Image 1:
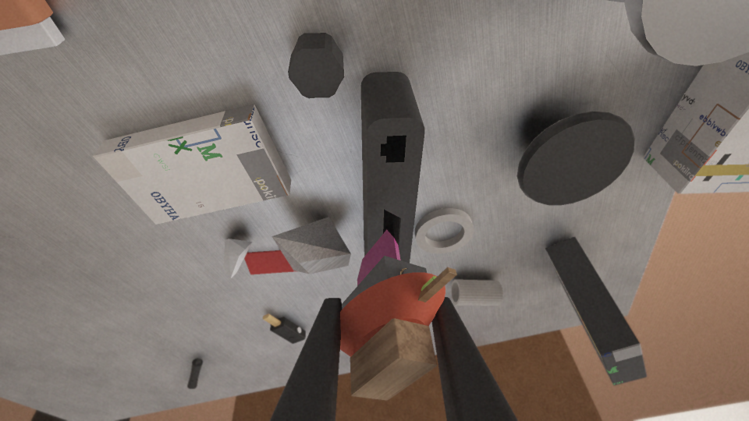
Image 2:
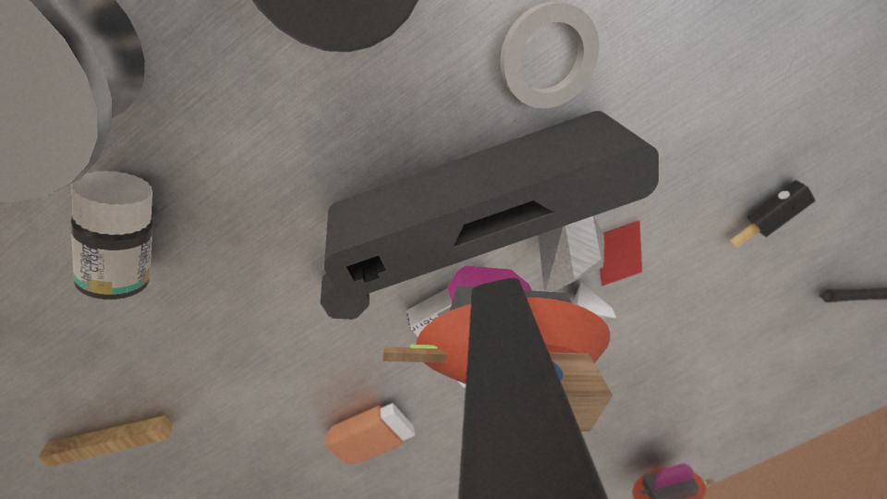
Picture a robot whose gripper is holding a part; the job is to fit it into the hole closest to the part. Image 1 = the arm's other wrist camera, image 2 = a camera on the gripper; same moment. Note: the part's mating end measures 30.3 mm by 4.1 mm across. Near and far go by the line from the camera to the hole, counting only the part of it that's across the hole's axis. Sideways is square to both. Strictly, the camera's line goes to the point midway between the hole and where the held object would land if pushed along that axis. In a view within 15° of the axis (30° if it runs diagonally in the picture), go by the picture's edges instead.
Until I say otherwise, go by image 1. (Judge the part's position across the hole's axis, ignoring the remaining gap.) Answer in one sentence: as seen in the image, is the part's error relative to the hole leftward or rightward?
Its error is leftward.
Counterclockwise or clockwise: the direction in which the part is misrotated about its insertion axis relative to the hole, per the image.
clockwise
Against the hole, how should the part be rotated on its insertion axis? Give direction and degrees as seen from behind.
Anticlockwise 29°
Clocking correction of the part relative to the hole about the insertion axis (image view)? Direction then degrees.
CCW 29 deg
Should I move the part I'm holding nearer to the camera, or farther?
I should move it farther.
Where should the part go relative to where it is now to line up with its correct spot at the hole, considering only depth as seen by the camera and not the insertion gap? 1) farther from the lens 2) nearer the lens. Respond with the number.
1
